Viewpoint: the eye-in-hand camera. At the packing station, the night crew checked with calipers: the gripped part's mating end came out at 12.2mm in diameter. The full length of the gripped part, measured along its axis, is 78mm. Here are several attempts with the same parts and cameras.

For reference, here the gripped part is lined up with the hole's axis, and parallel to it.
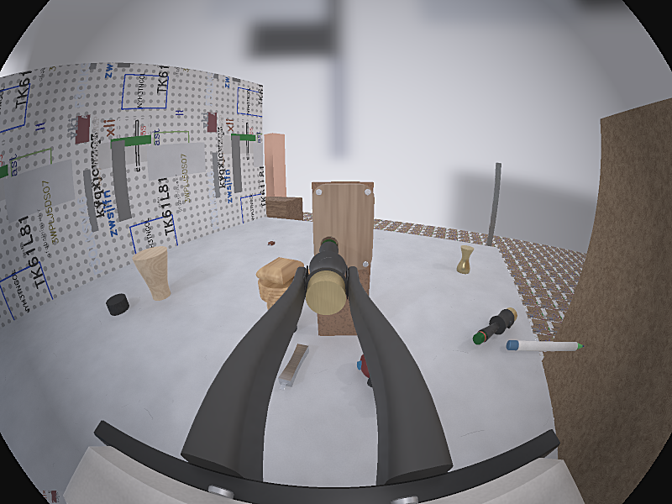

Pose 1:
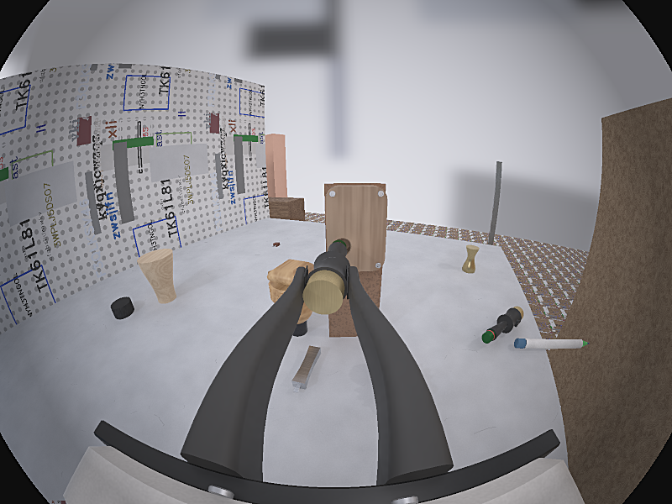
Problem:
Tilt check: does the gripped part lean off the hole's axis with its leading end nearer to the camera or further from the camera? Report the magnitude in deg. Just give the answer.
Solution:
Further, 1°
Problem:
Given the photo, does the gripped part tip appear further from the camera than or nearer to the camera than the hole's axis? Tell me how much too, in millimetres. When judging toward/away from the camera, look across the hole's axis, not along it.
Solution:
Nearer, 1 mm
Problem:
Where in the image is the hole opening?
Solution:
(342, 246)

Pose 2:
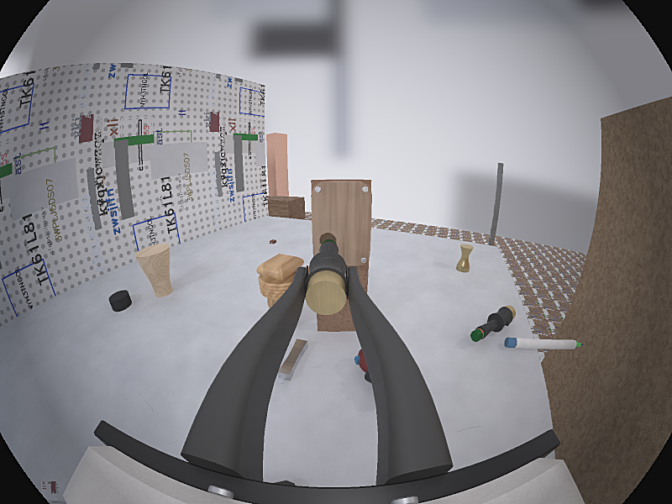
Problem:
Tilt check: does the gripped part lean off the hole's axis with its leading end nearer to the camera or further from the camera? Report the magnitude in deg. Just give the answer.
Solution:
0°
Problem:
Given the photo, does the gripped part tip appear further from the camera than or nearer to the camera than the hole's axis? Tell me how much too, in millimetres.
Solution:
Further, 1 mm
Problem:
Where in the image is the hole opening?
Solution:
(328, 241)

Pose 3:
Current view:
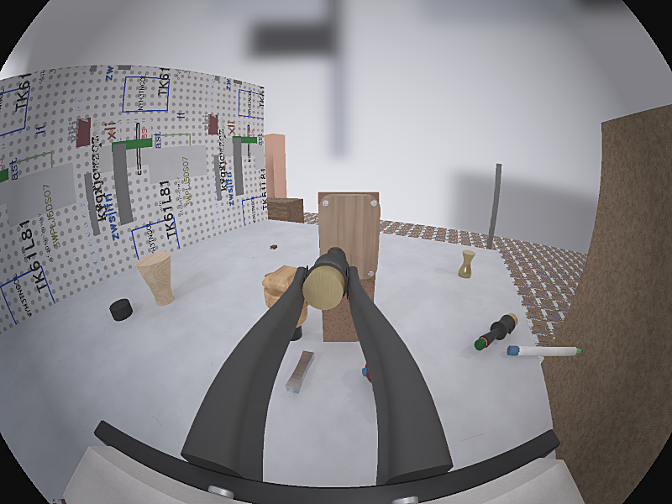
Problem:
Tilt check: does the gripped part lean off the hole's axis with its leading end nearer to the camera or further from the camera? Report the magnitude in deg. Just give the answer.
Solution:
Further, 9°
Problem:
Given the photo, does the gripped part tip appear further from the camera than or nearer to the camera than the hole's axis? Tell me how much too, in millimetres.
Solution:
0 mm
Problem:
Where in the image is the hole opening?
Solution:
(335, 255)

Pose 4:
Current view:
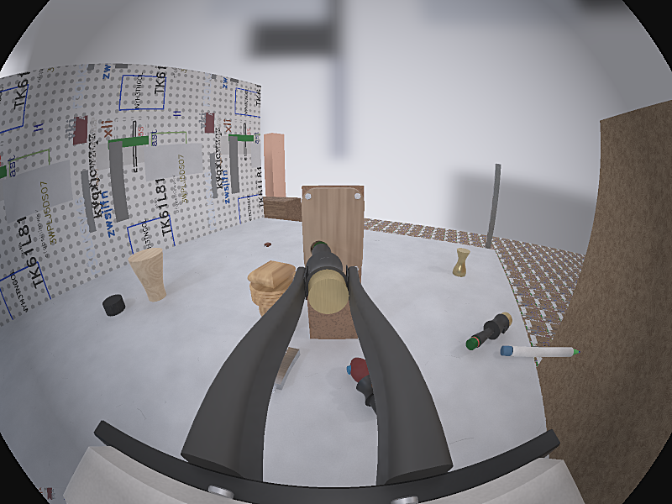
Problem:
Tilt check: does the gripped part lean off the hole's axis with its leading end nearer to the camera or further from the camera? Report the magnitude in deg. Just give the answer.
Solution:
Further, 3°
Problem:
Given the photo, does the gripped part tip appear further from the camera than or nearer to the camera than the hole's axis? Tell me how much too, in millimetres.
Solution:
Nearer, 1 mm
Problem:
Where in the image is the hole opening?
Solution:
(319, 249)

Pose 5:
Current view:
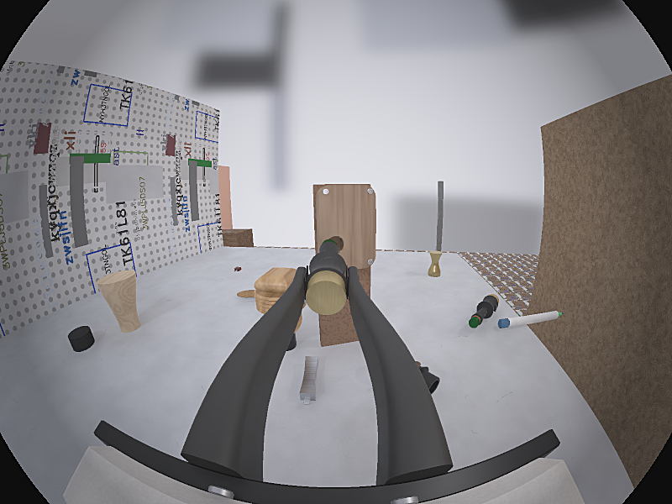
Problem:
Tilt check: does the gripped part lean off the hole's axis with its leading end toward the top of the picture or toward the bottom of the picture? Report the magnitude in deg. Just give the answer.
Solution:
Up, 8°
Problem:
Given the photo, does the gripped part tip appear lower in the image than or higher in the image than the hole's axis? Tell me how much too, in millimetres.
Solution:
Lower, 1 mm
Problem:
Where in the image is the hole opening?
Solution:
(335, 244)
